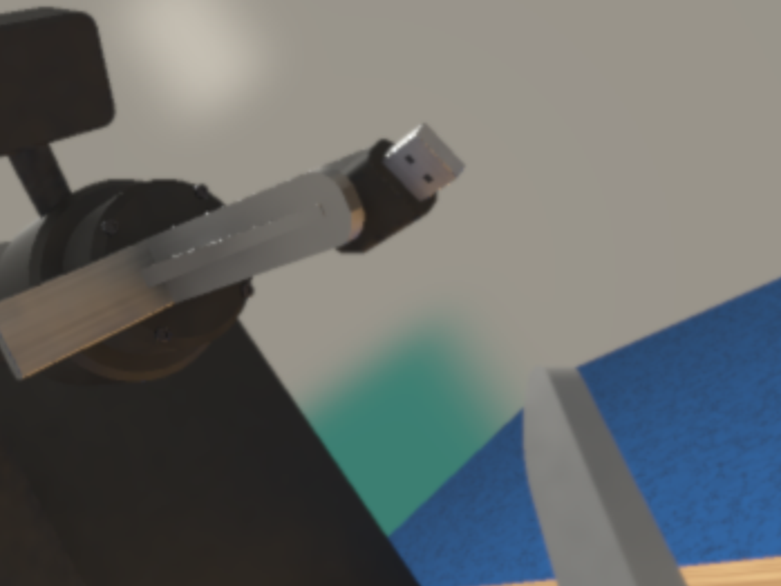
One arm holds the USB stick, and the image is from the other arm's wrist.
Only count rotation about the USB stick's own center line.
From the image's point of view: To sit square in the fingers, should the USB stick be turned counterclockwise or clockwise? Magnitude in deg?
Clockwise, 20°
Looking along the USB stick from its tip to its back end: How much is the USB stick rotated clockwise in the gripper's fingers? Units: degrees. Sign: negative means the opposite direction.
-20
